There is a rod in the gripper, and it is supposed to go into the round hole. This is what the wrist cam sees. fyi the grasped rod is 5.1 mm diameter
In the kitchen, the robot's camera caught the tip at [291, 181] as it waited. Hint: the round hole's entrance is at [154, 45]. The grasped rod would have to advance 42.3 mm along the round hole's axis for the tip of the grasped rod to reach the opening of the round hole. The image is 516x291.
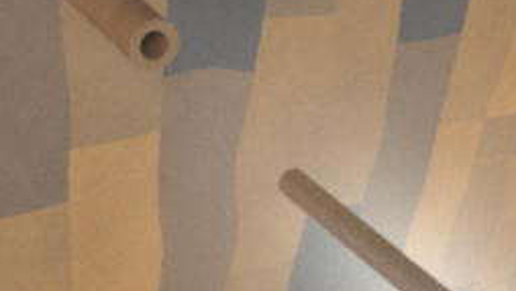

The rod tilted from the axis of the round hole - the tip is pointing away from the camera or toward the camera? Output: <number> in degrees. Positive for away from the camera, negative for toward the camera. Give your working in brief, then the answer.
If it were straight, the rod would be seen about 49° from end-on
It's seen about 47° from end-on
Its rear end leans 49 - 47 = 2° toward the camera, so its tip points away from the camera
=> +2

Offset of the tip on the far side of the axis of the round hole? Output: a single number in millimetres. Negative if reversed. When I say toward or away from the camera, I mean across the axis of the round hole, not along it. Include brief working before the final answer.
Tip at [291, 181], round hole at [154, 45]
Gap along the axis ≈ 42.3 mm
Pushed straight in, it lands at [160, 63]
Its miss has a component of 16.5 px away from the camera
Scale that way ≈ 4.68 px/mm
Offset = 16.5 / 4.68 = 3.5 mm
=> +3.5

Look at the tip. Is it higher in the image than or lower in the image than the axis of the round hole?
lower

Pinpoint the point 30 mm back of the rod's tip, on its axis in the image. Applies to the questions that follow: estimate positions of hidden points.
[404, 274]

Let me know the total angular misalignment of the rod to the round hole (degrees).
3 degrees
